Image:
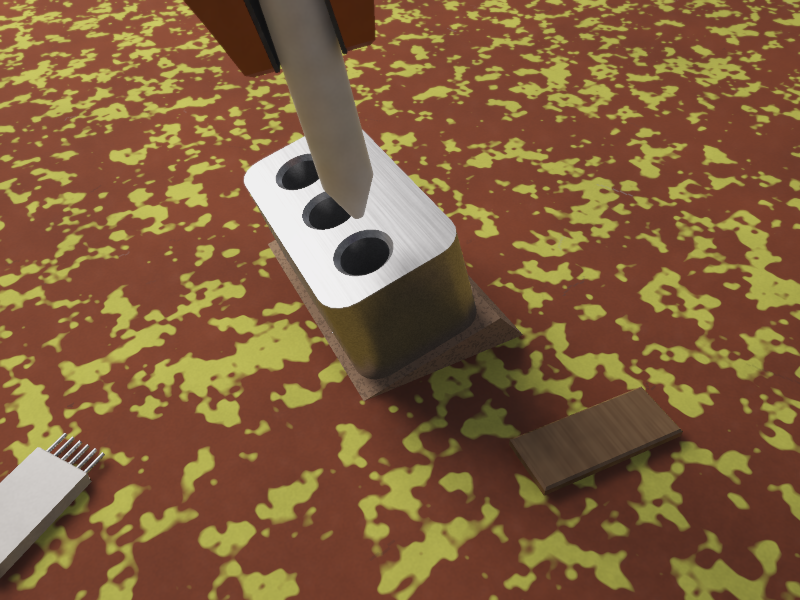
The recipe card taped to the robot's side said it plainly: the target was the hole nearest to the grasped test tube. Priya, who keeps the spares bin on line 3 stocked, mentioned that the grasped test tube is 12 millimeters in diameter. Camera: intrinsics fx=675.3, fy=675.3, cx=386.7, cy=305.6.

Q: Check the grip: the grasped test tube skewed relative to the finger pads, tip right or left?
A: Left
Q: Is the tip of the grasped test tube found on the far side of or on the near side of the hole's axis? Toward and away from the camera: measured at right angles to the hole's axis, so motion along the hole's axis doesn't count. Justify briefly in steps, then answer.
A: Tip at (358, 214), hole at (363, 252)
Gap along the axis ≈ 9.1 mm
Pushed straight in, it lands at (368, 241)
Its miss has a component of 8.2 px to the far side
Scale that way ≈ 2.81 px/mm
Offset = 8.2 / 2.81 = 2.9 mm
Answer: Far side
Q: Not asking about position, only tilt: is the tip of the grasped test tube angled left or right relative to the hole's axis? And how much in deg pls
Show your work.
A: Tip at (358, 214)
30 mm back along its center line: (324, 103)
If it were straight, that would be at (315, 109)
The difference has a component of 10.7 px right
At about 4.93 px/mm, that's 10.7 / 4.93 = 2.2 mm
Its back end leans asin(2.2 / 30) = 4° that way, so its tip points left
Answer: Left, 4 degrees
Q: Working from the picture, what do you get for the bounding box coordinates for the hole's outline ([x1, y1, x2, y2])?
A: [338, 233, 387, 271]
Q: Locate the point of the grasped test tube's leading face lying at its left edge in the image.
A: (352, 216)
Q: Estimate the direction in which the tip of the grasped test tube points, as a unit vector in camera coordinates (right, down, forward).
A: [0.20, 0.66, 0.73]
